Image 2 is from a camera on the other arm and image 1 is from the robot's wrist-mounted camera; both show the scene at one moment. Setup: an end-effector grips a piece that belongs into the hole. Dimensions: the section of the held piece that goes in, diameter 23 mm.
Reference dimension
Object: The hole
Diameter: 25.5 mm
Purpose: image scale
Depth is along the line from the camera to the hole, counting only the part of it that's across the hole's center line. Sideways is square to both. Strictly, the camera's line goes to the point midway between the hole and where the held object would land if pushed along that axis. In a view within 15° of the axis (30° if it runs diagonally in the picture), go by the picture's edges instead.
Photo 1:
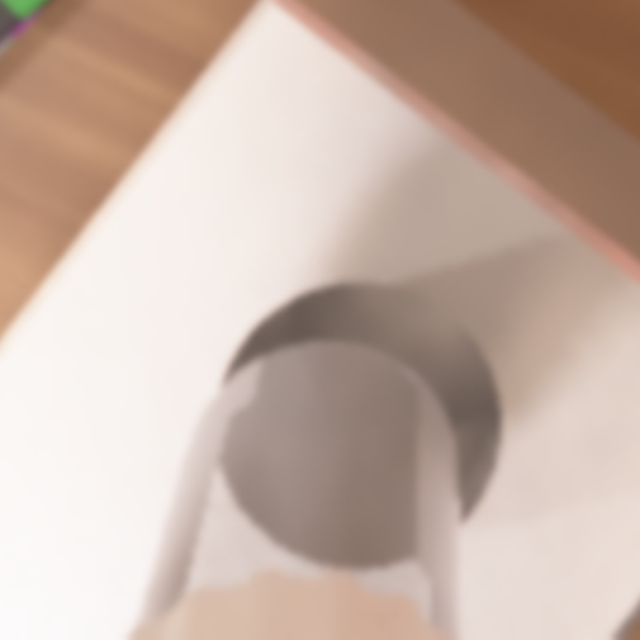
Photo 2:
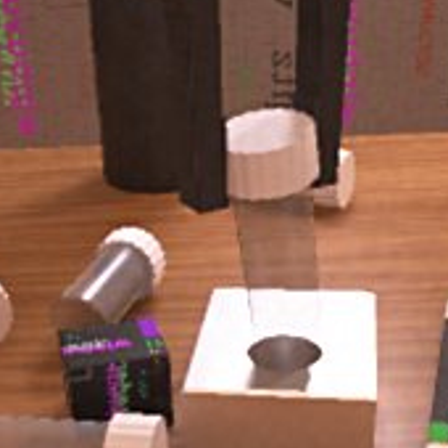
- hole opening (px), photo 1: (358, 426)
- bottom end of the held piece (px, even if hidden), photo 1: (320, 475)
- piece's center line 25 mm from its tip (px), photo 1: (302, 608)
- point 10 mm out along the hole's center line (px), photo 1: (333, 476)
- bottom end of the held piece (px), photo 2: (287, 327)
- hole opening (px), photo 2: (284, 352)
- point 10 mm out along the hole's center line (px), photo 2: (285, 324)
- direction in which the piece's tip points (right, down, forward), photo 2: [0.14, 0.76, 0.64]
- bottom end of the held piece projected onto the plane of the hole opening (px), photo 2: (287, 350)
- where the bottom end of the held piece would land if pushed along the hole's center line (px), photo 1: (340, 435)
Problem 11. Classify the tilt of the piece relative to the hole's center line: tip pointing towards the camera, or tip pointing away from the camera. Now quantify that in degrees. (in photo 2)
away, 8 deg
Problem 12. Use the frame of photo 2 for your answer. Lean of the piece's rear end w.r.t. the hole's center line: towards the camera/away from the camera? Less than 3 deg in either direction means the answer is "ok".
towards
